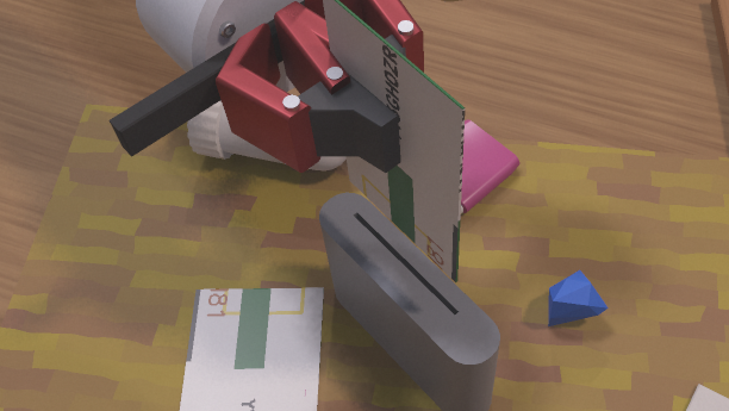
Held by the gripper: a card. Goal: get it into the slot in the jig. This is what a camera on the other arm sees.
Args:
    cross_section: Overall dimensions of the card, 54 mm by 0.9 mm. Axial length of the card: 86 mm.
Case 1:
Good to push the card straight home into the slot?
Yes. It's lined up and straight, so slide it straight in.
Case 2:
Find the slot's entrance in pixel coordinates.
(404, 262)
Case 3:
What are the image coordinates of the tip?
(401, 229)
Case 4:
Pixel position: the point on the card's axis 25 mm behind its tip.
(399, 186)
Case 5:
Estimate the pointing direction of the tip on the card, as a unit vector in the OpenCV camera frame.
[0.01, 0.49, 0.87]
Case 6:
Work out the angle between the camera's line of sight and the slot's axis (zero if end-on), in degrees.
30.1°
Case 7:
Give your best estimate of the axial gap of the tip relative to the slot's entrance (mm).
21.4 mm
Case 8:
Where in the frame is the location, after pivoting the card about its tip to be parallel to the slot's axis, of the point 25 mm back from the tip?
(398, 186)
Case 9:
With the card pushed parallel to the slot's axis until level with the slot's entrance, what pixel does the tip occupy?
(404, 261)
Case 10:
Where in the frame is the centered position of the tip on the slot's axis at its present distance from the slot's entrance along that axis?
(402, 229)
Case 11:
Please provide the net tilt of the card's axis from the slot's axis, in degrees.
0.1°
